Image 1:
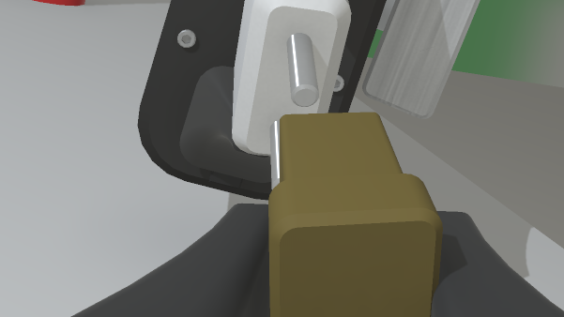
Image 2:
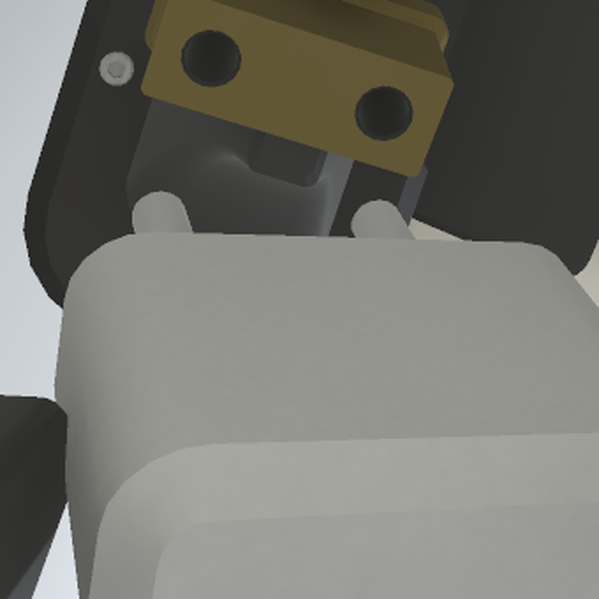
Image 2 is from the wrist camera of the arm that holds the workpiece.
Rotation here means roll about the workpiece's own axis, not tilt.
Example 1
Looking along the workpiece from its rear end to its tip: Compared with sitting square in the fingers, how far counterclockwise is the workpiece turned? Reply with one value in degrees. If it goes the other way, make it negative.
-10

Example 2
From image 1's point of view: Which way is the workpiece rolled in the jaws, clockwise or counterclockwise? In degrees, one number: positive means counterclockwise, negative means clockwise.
+10

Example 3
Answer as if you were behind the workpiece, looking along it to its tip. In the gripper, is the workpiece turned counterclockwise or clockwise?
Clockwise

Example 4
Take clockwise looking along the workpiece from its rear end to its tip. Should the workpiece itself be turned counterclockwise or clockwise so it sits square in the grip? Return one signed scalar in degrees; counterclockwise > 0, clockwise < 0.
+10
